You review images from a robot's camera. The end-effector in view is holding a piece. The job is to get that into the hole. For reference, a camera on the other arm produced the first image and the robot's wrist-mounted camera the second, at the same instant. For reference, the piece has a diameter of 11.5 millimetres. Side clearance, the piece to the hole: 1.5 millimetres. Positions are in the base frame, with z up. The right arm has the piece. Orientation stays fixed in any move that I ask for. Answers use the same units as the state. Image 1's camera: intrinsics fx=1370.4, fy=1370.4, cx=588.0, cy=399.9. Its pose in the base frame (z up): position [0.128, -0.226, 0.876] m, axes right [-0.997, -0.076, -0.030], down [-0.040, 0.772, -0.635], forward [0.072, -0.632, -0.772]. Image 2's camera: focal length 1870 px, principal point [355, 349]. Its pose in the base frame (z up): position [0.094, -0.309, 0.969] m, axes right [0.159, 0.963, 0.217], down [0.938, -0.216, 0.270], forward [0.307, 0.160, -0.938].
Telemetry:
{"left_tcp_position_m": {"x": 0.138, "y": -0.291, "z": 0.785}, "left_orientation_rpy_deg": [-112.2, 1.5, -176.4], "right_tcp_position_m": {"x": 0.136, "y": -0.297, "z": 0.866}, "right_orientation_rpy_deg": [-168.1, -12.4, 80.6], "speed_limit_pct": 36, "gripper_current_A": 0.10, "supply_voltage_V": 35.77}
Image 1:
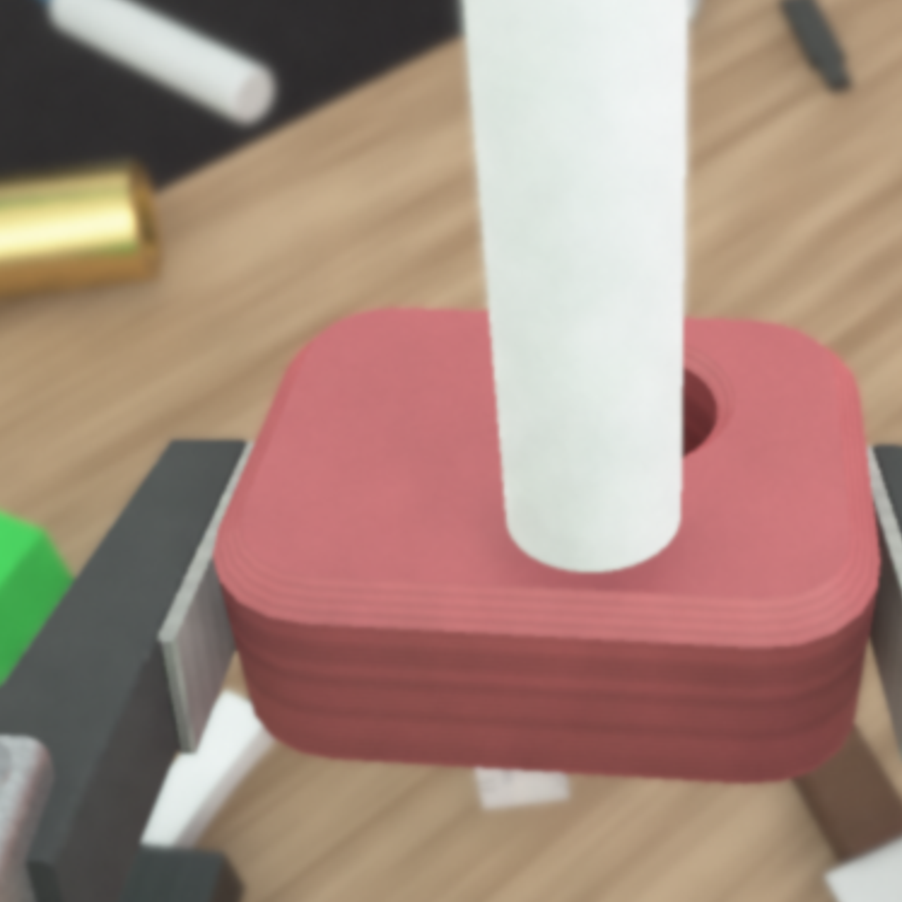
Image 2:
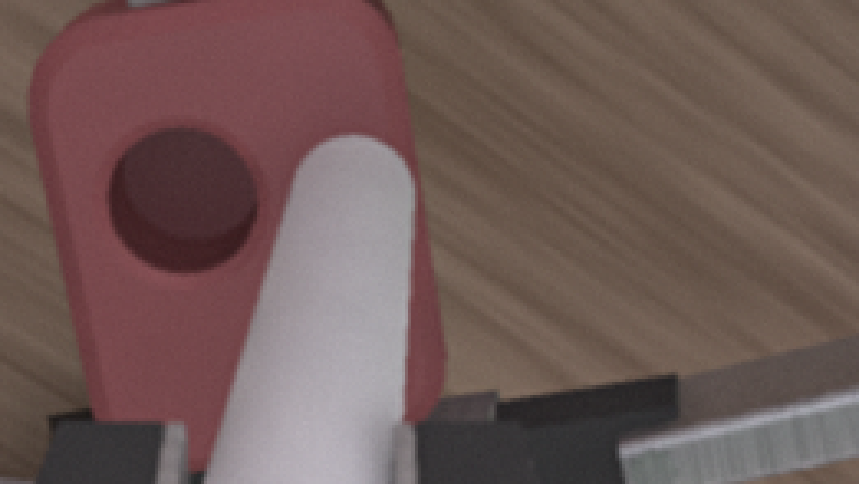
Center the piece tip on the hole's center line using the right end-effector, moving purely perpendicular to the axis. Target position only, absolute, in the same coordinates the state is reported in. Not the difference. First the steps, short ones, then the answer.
Now at {"x": 0.136, "y": -0.297, "z": 0.866}
Move by {"x": -0.001, "y": -0.016, "z": -0.004}
x: 0.136 - 0.001 = 0.135
y: -0.297 - 0.016 = -0.313
z: 0.866 - 0.004 = 0.862
Final answer: {"x": 0.135, "y": -0.313, "z": 0.862}

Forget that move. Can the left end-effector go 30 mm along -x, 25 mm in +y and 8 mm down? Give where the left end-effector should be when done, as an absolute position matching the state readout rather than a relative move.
{"x": 0.108, "y": -0.266, "z": 0.777}

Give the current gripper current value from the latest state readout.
0.10 A
